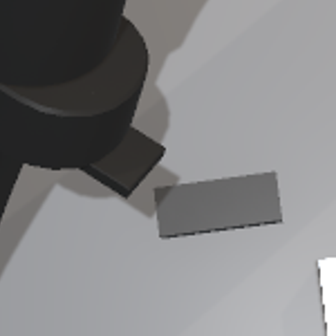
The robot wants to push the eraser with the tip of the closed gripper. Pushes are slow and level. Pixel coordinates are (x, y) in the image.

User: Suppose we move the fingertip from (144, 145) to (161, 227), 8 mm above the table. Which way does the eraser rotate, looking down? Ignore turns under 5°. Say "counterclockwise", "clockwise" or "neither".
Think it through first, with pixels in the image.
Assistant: In the image, it goes mostly down.
The center of mass is at (218, 205).
The push's line passes left of the center of mass.
Pushing down, left of the center of mass, turns it counterclockwise.
Answer: counterclockwise
